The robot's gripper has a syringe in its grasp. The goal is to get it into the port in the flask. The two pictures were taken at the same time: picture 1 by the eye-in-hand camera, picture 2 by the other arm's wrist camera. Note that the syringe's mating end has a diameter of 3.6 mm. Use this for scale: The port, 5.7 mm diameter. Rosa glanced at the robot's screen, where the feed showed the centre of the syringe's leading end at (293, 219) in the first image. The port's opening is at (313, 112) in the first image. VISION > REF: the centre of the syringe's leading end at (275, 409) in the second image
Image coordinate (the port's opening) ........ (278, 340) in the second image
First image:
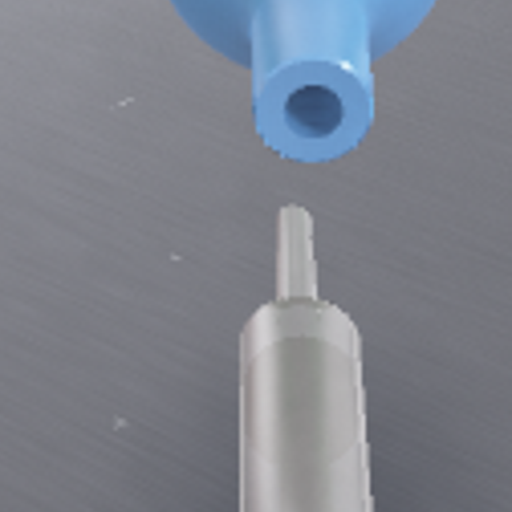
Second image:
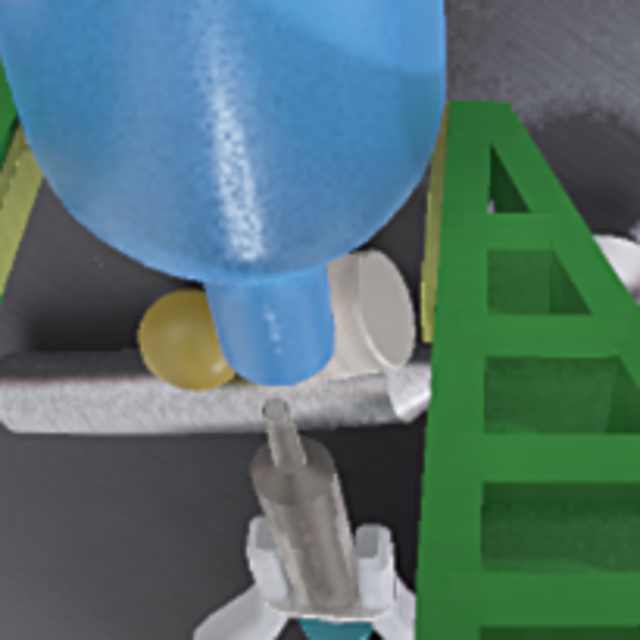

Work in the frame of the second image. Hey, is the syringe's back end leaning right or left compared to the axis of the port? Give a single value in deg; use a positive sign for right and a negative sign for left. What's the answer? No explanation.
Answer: +1
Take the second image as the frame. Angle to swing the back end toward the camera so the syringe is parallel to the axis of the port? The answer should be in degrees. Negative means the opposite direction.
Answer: +2
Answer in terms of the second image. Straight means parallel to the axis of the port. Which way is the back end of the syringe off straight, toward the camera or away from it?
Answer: Away from the camera, by 2°.
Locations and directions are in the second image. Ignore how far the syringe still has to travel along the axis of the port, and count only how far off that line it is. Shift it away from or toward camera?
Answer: Toward
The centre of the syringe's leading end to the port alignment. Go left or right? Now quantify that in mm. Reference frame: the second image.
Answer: Right, 1.9 mm
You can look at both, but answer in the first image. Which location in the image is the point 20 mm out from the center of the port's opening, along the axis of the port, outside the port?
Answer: (319, 230)
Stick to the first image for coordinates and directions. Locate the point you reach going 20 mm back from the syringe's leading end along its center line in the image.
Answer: (299, 362)
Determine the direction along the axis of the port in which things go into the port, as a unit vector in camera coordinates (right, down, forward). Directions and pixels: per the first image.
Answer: [-0.02, -0.72, 0.69]
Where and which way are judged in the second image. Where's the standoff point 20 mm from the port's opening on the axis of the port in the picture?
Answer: (297, 429)
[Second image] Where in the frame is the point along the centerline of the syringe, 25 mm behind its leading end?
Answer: (299, 492)
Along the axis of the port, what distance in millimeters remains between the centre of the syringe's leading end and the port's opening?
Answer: 17.1 mm
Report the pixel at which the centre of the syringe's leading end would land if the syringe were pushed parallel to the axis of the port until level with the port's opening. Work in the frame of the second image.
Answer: (257, 332)
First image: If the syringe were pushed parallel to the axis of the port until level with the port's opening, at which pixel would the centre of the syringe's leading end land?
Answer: (290, 119)
